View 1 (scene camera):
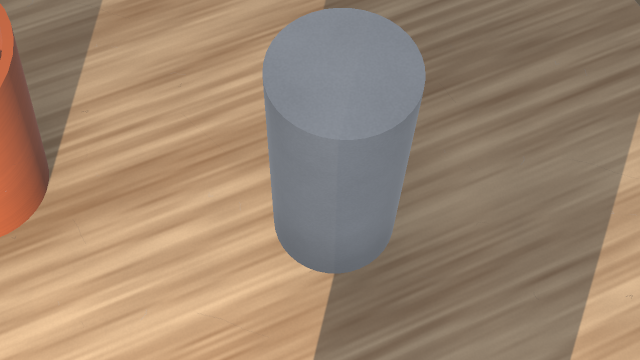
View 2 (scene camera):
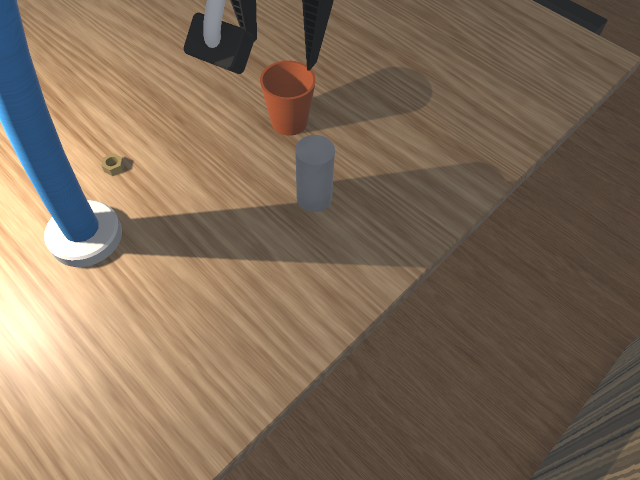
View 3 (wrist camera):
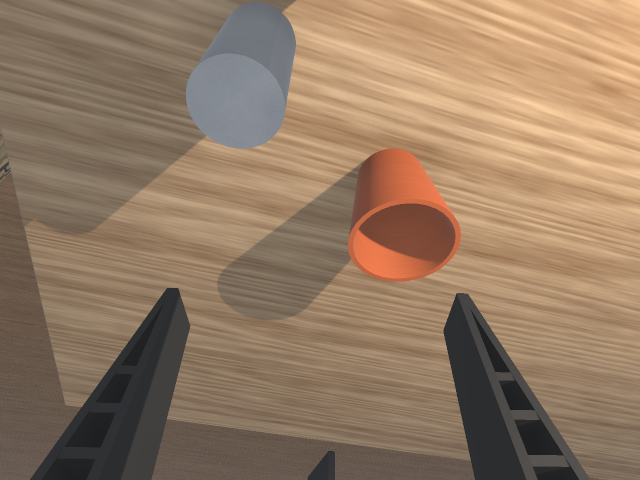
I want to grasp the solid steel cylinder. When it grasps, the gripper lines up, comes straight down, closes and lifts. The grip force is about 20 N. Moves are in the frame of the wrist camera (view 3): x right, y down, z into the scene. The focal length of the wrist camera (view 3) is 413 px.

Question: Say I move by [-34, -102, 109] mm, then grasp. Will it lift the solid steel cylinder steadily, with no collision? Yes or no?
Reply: Yes

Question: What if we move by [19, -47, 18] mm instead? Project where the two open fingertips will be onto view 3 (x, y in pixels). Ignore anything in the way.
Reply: [267, 144] and [494, 149]

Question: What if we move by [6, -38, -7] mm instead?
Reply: [201, 158] and [484, 163]
